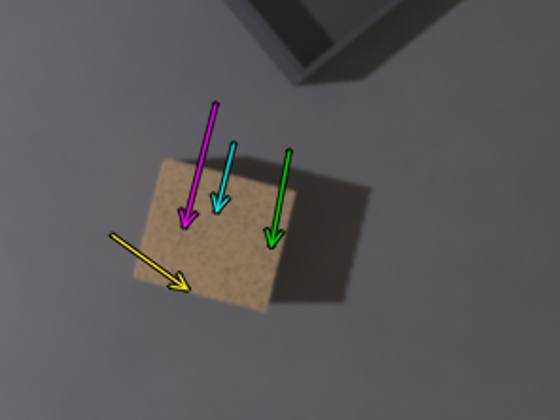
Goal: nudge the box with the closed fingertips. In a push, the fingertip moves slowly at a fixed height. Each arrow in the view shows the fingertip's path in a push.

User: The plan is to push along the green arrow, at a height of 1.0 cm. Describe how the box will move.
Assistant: It slides, and turns clockwise by about 35° (seen from above).
